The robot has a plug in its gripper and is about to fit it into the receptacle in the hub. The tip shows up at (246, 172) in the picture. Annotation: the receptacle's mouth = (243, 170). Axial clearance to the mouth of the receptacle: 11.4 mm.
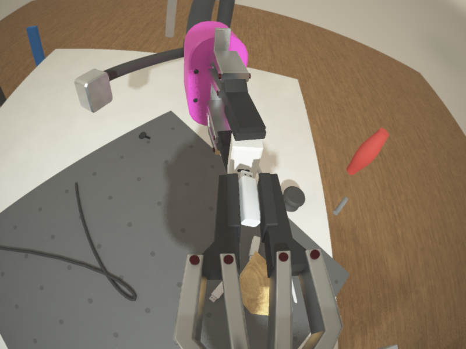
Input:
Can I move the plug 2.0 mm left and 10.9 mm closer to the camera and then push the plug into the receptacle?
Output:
Not yet. That move goes the wrong way. Twist the plug 19° counterclockwise, as seen from its tail end. Move the plug 2.0 mm left and 10.9 mm farther from the camera. Then slide it straight in.
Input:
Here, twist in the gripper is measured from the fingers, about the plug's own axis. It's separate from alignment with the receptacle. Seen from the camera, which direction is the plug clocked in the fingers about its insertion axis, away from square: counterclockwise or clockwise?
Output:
clockwise
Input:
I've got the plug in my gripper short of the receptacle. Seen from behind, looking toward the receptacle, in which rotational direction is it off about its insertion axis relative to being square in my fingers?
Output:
Clockwise
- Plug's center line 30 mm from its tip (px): (249, 212)
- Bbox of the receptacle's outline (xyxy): [237, 169, 249, 172]
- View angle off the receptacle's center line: 48°
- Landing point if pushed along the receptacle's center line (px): (245, 159)
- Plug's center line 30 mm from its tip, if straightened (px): (249, 212)
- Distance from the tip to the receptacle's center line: 11.1 mm
